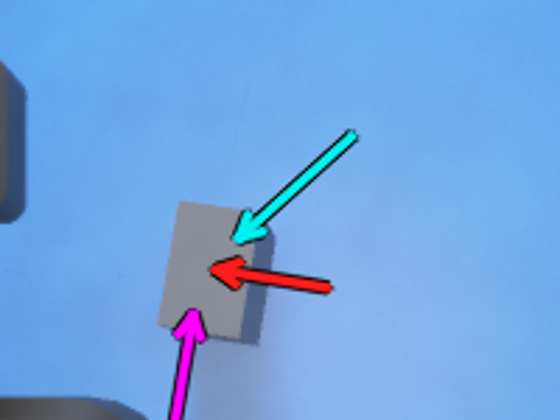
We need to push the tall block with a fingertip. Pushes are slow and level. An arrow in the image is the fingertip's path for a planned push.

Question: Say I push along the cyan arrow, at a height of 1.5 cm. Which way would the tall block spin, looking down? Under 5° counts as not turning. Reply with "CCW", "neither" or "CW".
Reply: CCW
